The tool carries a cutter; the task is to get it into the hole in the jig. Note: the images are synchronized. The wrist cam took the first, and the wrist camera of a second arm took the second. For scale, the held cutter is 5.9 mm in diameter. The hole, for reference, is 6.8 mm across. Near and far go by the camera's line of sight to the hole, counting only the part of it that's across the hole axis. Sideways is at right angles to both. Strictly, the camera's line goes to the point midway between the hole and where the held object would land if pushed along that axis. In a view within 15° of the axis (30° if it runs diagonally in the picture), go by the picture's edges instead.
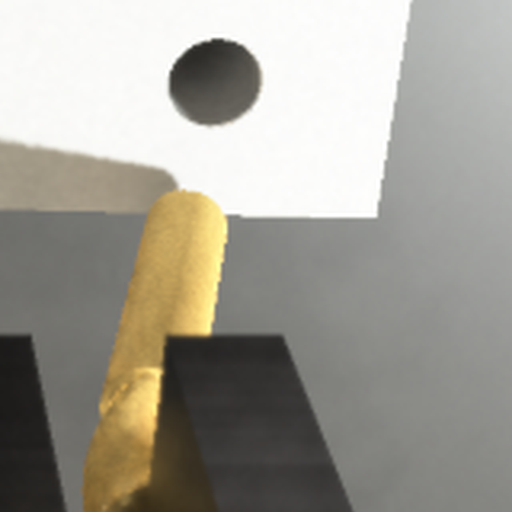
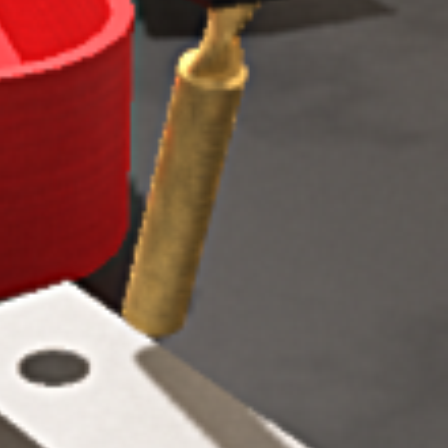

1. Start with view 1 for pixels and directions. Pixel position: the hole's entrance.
(214, 83)
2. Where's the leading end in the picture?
(186, 223)
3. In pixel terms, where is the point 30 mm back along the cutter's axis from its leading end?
(146, 418)
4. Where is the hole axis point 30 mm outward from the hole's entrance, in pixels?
(314, 264)
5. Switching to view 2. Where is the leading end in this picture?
(152, 320)
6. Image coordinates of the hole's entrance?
(53, 367)
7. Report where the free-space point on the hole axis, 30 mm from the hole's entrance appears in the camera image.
(57, 67)
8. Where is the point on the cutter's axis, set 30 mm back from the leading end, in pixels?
(215, 60)
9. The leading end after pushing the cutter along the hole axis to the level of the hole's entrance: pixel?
(151, 343)
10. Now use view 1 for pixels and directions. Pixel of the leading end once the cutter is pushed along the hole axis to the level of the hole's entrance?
(180, 208)
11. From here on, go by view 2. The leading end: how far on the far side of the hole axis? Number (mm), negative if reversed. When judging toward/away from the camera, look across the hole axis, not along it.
4.6
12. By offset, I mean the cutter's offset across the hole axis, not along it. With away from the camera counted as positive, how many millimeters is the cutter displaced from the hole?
4.6 mm
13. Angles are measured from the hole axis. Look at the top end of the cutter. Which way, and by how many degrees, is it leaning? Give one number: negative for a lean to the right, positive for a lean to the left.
-8°
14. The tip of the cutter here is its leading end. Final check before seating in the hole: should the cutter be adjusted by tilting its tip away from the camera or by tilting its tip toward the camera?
It should be adjusted by tilting its tip 13° toward the camera.
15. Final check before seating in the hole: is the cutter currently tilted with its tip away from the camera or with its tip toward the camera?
It is tilted with its tip 13° away from the camera.
